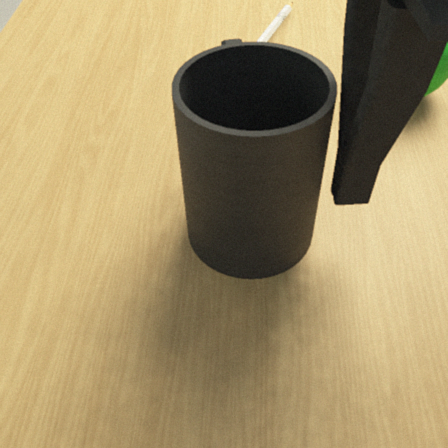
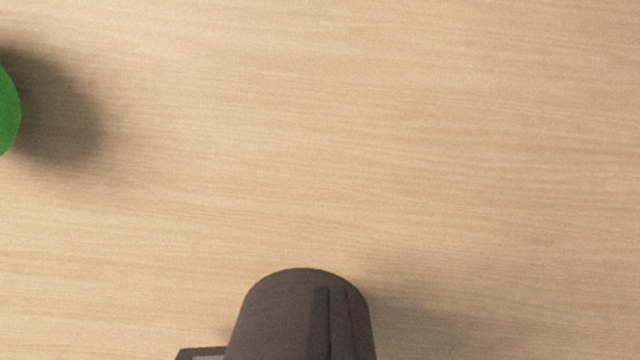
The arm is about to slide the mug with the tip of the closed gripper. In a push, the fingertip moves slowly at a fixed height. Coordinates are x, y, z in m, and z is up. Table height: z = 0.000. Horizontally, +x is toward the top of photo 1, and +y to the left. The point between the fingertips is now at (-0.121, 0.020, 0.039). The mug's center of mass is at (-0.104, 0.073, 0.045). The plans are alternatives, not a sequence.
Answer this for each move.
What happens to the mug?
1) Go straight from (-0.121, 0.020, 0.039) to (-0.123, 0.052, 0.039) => It slides, and turns clockwise by about 10° (seen from above).
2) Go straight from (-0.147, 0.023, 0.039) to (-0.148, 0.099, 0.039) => It slides, and turns clockwise by about 50° (seen from above).
